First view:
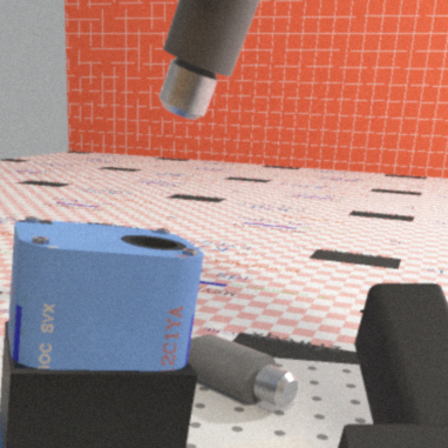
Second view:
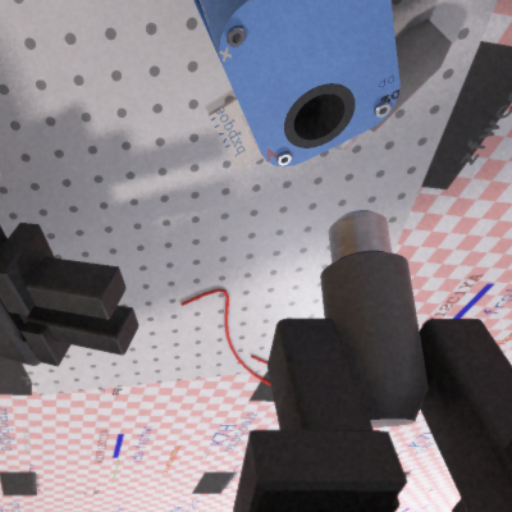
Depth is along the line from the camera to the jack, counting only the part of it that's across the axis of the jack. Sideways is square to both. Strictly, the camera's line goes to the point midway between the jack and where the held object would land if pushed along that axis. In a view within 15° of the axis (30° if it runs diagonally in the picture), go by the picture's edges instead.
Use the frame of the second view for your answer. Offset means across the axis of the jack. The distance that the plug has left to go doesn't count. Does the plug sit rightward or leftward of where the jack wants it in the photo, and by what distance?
Leftward, 2.6 mm
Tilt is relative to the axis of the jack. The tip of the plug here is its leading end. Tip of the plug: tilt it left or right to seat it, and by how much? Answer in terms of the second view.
Left by 14°
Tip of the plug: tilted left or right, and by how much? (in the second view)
Right by 14°
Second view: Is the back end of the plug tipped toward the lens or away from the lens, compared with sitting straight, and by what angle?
Away from the lens, 7°
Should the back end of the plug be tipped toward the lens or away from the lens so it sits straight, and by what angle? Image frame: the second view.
Toward the lens, 7°
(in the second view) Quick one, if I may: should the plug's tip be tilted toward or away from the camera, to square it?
Away
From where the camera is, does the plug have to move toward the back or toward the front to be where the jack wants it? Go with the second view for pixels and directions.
front
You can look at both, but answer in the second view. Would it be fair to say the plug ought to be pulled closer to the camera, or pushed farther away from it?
pulled
